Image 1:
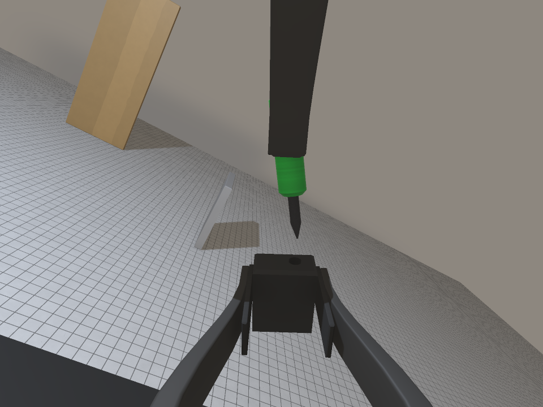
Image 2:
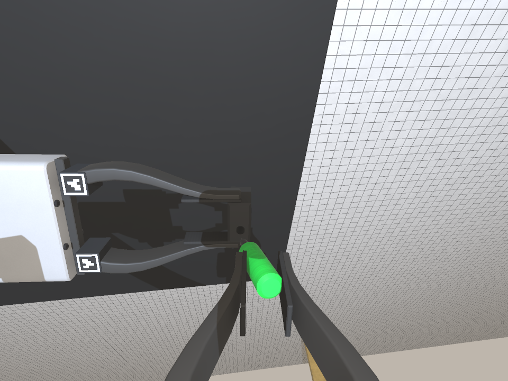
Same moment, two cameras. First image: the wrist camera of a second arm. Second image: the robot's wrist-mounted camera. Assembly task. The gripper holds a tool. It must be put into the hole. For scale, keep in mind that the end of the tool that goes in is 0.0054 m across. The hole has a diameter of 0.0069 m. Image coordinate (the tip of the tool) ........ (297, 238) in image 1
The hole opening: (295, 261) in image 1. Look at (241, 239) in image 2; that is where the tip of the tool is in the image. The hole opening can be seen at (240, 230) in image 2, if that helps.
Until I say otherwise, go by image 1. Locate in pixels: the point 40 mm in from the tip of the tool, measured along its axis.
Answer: (289, 159)
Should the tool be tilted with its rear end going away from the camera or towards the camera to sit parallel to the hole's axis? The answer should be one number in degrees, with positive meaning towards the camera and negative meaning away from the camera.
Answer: +13
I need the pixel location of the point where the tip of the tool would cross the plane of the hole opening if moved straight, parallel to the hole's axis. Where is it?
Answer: (295, 259)
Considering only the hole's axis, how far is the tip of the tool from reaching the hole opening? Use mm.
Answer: 12.9 mm
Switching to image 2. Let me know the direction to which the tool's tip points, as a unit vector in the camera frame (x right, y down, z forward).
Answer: [-0.24, -0.19, 0.95]
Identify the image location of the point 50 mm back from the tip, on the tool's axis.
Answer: (260, 269)
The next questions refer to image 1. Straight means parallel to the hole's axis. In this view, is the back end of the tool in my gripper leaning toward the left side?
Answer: Yes
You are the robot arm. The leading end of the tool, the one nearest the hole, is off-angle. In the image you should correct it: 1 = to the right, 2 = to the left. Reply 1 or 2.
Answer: 2
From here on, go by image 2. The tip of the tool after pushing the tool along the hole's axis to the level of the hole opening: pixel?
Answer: (241, 230)
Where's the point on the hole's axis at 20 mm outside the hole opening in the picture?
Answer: (239, 243)
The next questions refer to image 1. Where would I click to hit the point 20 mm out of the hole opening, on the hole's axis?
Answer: (297, 227)
